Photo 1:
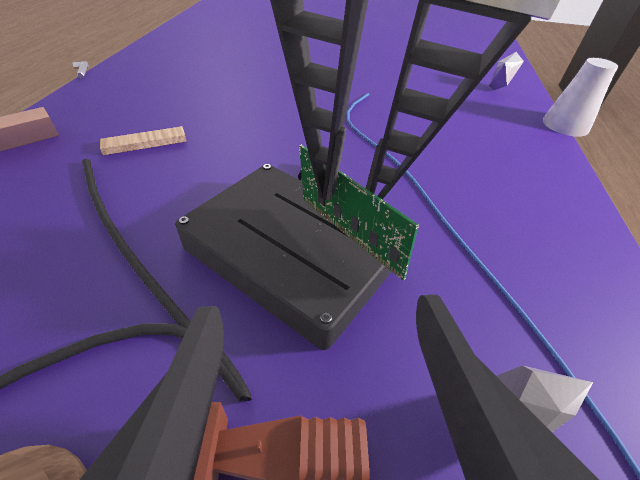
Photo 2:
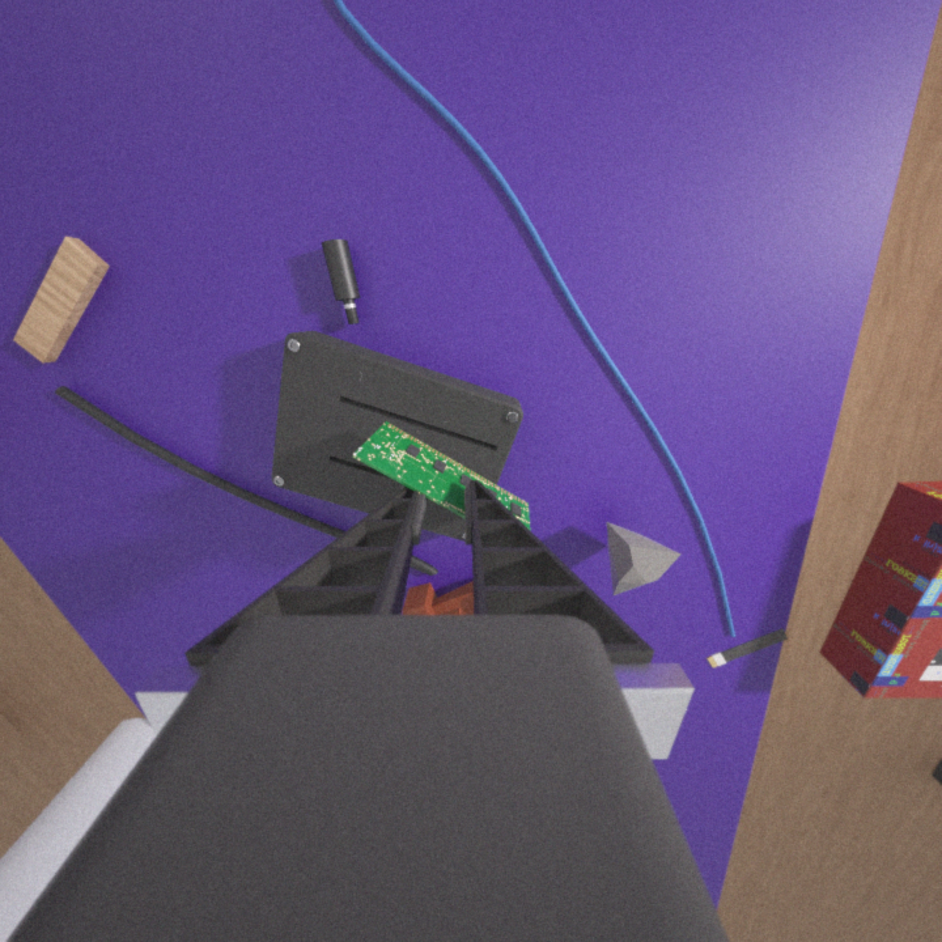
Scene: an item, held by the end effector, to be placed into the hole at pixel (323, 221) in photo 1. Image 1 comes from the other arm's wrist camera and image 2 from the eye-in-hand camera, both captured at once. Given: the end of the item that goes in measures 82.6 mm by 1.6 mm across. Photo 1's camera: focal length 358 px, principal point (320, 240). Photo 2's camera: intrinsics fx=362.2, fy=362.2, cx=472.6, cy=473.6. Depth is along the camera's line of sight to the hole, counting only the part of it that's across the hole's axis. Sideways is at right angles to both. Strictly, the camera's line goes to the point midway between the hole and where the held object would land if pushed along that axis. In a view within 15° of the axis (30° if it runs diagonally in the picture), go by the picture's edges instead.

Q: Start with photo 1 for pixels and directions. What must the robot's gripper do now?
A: Tilt the item's rear end 4.0° right, pivoting on its leading end. Twist it 12.9° counterclockwise, as seen from its rear end. Move the item 16 mm left and 22 mm away from the camera. Then guide it straight in.

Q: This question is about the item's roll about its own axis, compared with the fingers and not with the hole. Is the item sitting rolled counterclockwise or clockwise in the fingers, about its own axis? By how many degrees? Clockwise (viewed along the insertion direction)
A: 29.1° clockwise

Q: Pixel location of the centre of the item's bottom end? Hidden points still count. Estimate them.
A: (349, 235)

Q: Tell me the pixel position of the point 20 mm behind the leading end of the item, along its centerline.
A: (350, 210)

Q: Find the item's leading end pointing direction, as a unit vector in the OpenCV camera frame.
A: [0.03, 0.67, 0.74]

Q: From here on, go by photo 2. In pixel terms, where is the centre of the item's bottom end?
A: (459, 464)

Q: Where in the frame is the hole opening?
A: (420, 424)

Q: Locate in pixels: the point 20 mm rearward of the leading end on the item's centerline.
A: (453, 483)

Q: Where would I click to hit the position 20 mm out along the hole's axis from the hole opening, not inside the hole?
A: (412, 436)

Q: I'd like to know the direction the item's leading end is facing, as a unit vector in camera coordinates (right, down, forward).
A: [0.10, -0.44, 0.89]

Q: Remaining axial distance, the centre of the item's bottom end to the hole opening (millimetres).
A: 11 mm

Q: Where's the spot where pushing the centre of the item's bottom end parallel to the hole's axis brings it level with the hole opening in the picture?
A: (460, 456)

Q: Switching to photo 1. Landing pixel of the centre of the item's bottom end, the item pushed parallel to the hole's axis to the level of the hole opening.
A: (347, 249)

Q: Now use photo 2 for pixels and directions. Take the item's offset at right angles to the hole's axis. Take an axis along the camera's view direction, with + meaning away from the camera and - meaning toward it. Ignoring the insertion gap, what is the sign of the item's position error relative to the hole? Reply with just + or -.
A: +

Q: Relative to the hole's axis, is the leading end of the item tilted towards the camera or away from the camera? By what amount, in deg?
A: 3.7° towards

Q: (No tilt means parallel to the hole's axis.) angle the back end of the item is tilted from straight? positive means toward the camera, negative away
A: -3.7°
